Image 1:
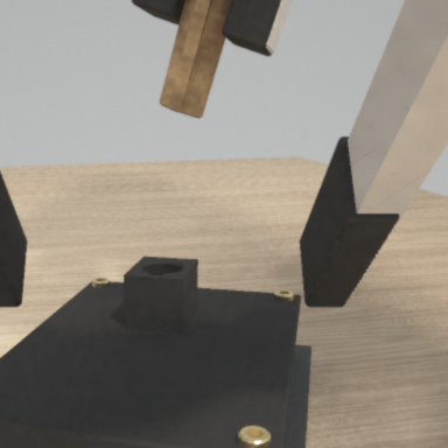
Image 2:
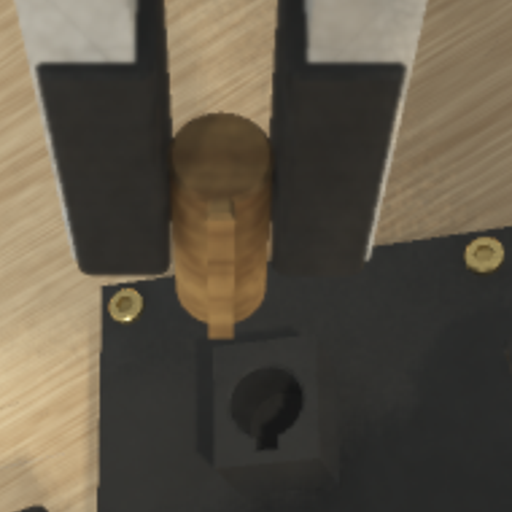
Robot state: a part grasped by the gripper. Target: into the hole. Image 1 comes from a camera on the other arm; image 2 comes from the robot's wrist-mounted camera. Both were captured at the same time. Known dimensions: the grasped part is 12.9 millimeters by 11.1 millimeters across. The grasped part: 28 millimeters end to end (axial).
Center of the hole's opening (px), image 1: (162, 267)
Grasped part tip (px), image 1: (180, 111)
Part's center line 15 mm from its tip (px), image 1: (199, 40)
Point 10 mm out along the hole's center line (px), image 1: (161, 230)
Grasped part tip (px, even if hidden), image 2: (220, 286)
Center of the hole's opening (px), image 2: (265, 401)
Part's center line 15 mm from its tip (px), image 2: (220, 222)
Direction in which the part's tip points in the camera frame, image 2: [0.00, 0.30, 0.95]
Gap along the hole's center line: 38.2 mm
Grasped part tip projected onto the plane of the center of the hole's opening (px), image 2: (294, 391)
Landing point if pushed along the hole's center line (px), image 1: (179, 267)
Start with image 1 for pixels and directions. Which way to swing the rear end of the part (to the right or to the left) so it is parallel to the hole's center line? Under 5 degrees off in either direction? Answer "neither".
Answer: Left
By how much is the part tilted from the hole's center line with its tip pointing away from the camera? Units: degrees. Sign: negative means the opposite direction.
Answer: 2
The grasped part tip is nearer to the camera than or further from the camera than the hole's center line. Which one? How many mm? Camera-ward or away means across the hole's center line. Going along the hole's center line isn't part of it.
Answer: Nearer, 0.2 mm
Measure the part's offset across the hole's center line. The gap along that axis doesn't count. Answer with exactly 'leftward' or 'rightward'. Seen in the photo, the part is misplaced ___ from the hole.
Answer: rightward
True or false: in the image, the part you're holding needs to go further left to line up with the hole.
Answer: True
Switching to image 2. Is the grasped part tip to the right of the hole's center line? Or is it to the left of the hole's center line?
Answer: Right
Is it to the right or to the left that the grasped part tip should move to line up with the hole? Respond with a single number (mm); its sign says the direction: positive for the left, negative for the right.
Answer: 4.7
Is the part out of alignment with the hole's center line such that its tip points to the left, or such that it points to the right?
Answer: Left
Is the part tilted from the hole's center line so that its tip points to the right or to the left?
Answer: Left
